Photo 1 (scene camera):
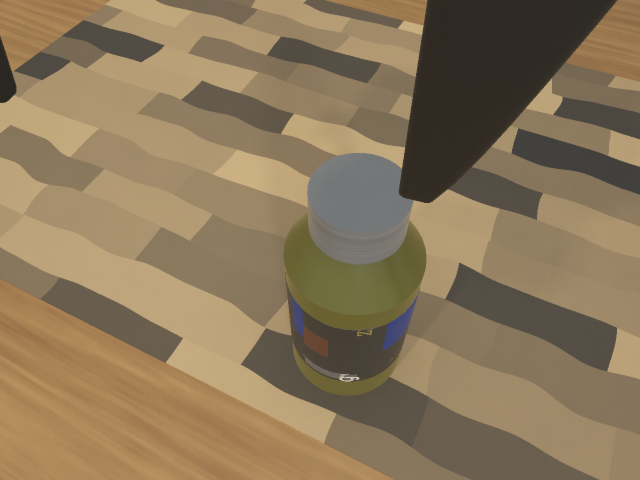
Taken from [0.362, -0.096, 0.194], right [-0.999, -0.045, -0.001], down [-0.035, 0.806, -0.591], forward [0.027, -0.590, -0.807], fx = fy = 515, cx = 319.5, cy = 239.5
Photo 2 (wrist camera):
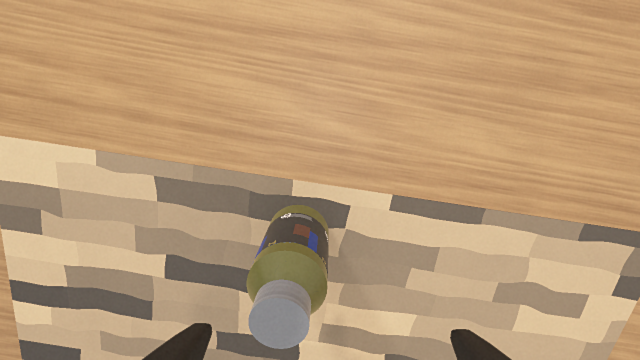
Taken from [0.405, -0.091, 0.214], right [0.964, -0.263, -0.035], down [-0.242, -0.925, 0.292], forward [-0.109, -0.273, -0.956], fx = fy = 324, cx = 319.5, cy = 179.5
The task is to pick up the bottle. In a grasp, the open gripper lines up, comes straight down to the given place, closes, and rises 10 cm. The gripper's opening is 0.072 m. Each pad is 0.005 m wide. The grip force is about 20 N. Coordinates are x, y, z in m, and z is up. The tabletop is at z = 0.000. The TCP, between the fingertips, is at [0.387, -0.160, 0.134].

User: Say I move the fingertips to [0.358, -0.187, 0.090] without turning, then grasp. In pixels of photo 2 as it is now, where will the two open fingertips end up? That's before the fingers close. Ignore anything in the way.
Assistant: [208, 317] and [363, 321]

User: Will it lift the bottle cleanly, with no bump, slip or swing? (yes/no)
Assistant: yes

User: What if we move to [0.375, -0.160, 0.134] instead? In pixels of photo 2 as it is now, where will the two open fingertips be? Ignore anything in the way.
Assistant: [176, 335] and [411, 341]

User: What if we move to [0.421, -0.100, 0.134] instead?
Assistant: [257, 104] and [559, 104]

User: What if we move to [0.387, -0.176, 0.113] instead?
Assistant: [246, 319] and [436, 324]

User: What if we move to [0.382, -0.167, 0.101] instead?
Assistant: [235, 285] and [411, 289]
